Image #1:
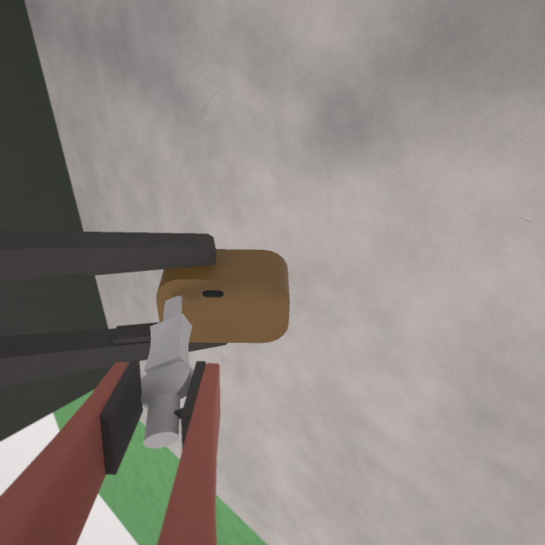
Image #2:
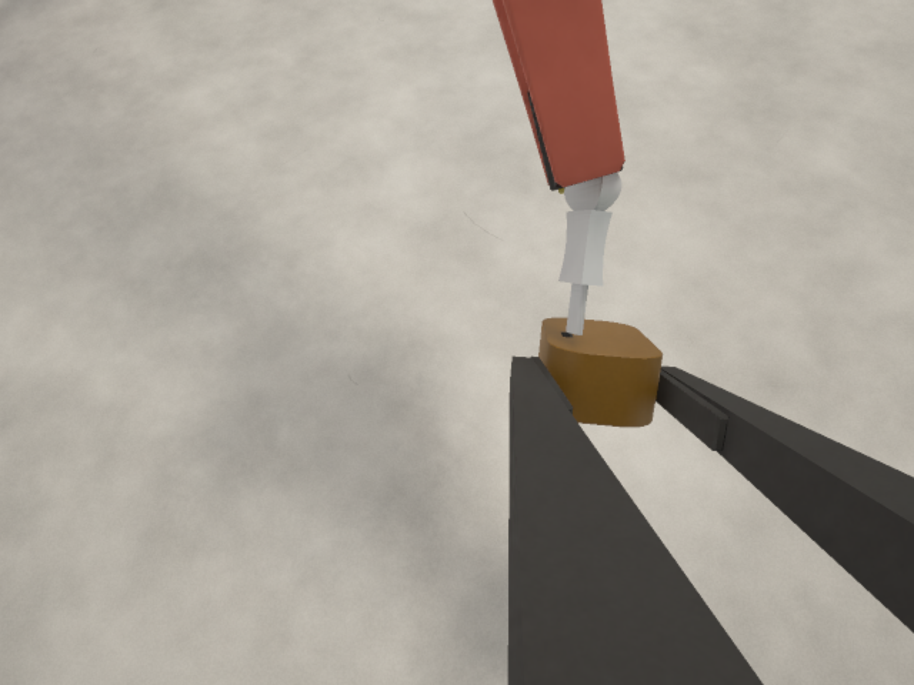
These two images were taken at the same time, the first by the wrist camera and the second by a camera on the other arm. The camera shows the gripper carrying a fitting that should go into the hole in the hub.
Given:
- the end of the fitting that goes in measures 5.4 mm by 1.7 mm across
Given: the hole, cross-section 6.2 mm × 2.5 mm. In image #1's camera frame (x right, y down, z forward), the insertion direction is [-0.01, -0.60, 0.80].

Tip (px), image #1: (173, 299)
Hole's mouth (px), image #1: (213, 293)
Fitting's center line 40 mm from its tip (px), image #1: (163, 414)
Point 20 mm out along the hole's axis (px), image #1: (206, 342)
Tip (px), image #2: (574, 333)
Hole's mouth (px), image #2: (567, 334)
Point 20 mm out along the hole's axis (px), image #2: (576, 251)
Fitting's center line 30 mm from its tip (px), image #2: (590, 196)
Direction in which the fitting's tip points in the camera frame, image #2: [-0.09, 0.98, 0.15]
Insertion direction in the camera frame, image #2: [-0.07, 0.97, 0.24]
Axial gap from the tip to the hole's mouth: 2.8 mm
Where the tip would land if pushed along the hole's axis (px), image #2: (572, 345)
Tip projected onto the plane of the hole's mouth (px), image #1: (175, 293)

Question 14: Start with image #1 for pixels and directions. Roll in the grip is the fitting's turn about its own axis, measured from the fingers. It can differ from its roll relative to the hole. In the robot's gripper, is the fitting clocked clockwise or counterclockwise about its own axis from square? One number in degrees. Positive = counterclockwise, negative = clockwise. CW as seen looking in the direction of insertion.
23

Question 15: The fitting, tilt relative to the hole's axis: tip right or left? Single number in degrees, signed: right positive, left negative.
-5

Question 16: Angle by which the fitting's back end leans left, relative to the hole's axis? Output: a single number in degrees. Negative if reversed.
-5

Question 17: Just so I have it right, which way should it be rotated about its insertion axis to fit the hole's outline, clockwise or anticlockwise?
Clockwise

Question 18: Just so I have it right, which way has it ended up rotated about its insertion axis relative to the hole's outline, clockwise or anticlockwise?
Anticlockwise

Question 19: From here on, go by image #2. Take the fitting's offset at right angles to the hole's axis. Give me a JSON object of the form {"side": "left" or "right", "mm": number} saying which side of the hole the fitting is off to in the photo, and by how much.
{"side": "right", "mm": 1.6}

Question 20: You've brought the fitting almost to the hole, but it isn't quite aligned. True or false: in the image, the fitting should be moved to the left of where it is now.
True
